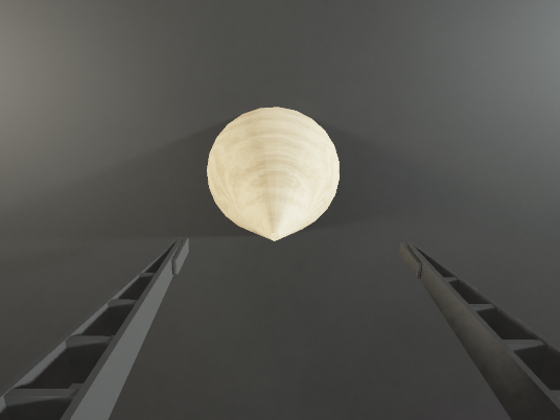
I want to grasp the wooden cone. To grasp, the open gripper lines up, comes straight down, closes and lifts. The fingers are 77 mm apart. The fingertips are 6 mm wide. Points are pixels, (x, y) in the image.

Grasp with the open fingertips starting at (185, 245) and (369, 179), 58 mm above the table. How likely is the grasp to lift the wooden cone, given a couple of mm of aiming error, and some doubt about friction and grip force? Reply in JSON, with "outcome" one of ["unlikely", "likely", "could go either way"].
{"outcome": "likely"}
